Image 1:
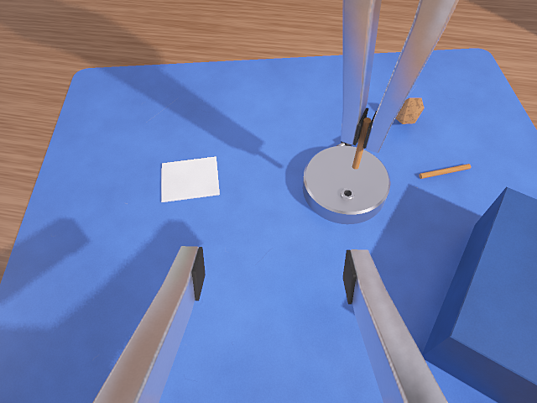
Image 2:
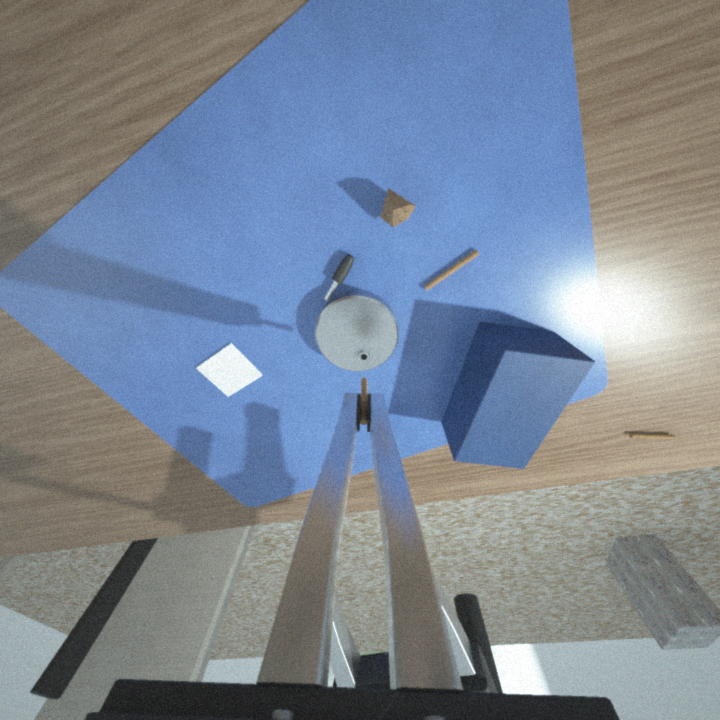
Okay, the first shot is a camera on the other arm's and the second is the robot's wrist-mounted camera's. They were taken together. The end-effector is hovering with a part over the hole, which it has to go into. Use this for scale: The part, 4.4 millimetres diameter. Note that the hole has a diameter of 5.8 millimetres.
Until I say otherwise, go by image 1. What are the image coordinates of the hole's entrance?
(347, 193)

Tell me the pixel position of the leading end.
(355, 166)

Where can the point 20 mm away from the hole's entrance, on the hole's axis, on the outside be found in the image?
(352, 176)

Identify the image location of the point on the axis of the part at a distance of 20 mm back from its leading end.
(360, 146)

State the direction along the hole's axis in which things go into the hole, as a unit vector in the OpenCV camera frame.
[0.02, 0.55, 0.83]

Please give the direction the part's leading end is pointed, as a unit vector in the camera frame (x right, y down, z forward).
[0.02, 0.55, 0.83]

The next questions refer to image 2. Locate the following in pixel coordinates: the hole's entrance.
(363, 357)

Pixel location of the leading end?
(364, 380)

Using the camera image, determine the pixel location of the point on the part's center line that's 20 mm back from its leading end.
(364, 397)

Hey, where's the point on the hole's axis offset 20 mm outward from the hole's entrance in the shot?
(363, 370)

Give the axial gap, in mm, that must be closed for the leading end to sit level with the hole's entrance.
32.2 mm

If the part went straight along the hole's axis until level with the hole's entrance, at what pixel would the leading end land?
(364, 357)

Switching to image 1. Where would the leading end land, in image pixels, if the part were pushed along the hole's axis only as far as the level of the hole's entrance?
(348, 193)

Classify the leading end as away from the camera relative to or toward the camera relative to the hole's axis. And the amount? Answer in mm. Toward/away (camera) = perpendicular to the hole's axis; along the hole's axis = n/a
Toward, 0.6 mm

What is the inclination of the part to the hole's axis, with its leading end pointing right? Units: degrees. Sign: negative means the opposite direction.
0

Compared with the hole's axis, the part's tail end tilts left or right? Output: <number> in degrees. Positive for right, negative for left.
0
